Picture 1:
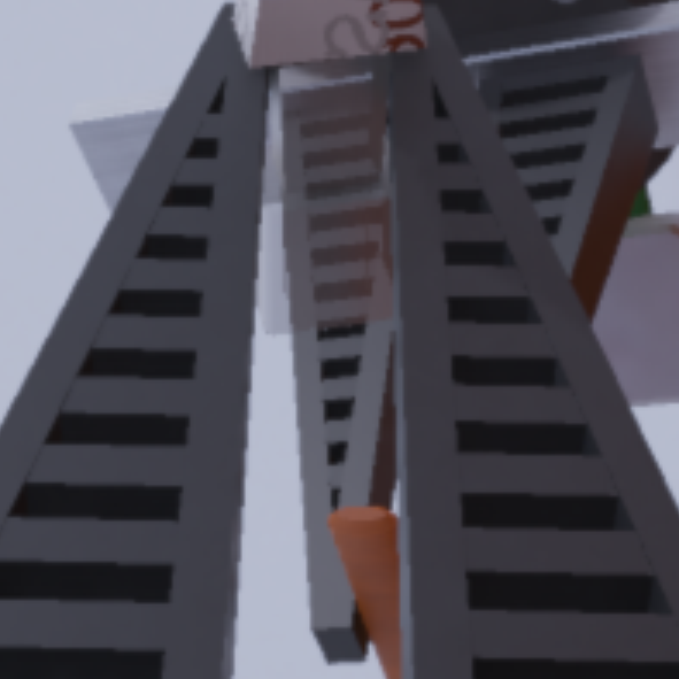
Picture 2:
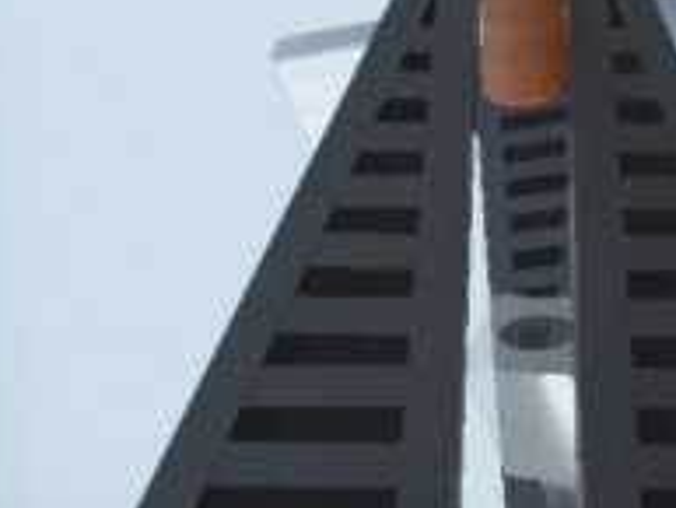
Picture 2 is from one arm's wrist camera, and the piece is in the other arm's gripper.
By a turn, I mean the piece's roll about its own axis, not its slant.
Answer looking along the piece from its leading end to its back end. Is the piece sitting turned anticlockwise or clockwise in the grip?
clockwise
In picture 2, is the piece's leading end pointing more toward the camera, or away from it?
toward
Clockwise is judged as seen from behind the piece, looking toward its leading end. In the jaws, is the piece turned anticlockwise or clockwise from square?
anticlockwise
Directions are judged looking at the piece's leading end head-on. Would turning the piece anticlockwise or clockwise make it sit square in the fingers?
anticlockwise
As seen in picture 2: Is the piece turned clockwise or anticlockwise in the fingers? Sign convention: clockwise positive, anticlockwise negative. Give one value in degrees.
13
